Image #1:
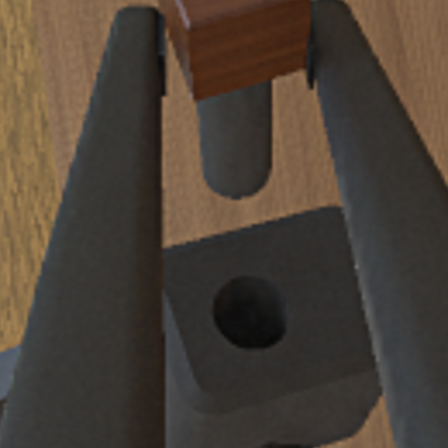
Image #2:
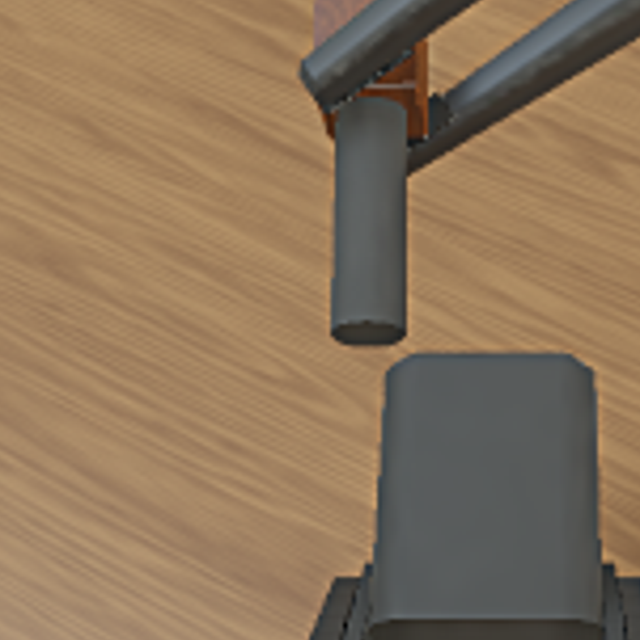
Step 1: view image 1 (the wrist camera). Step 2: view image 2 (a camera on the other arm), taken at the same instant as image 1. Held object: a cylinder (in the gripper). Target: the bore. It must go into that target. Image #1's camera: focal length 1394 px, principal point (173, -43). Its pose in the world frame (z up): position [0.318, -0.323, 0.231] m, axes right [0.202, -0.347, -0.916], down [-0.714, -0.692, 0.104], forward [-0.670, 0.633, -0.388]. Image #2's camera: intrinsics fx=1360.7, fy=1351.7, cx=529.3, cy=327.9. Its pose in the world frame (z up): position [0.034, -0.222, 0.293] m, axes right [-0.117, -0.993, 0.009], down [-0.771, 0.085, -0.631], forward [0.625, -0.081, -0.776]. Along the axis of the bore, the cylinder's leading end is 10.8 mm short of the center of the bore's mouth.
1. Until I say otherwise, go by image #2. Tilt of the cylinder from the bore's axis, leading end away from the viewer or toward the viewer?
away
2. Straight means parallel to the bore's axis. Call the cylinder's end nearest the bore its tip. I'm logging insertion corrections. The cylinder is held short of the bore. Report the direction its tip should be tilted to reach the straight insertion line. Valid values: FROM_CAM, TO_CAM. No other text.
TO_CAM
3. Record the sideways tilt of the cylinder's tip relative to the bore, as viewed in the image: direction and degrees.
Right, 2°
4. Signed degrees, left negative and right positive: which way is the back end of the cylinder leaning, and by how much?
-2°
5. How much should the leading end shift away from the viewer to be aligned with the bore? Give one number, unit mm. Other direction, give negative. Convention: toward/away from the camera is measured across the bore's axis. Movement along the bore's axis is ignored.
-4
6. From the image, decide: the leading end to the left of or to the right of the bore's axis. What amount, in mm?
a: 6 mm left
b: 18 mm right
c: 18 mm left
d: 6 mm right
c
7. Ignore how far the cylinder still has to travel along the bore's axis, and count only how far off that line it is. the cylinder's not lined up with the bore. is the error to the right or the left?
to the left
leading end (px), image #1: (236, 167)
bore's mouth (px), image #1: (251, 312)
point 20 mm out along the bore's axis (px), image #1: (272, 254)
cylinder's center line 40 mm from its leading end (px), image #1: (230, 21)
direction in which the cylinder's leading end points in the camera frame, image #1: [0.05, 0.59, 0.80]
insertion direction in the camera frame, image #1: [-0.10, 0.61, 0.79]
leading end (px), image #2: (368, 335)
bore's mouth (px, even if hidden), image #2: (499, 393)
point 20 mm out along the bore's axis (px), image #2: (500, 269)
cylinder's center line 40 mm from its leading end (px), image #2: (372, 90)
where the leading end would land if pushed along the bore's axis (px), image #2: (363, 402)
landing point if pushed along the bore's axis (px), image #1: (227, 200)
